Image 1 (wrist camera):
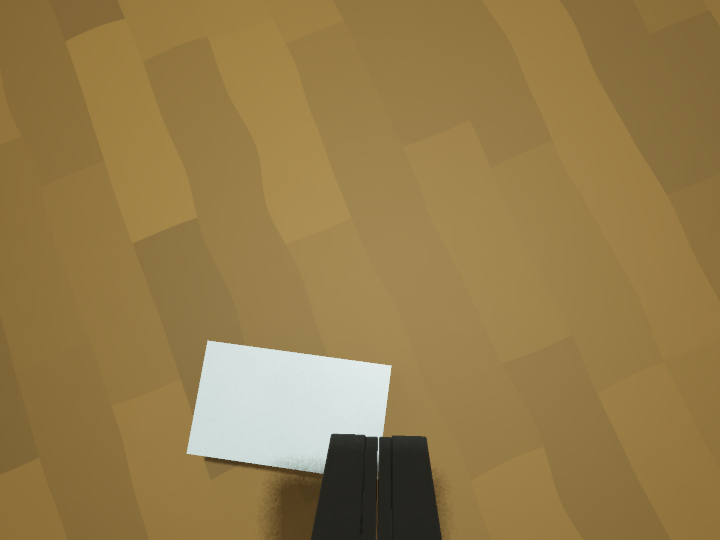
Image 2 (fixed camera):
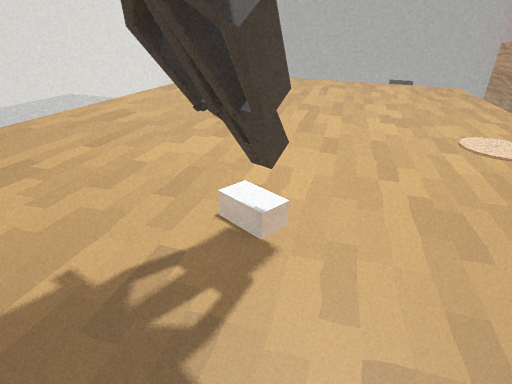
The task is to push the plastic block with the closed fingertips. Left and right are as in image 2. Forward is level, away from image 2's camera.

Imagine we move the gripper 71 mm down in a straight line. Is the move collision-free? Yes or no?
No
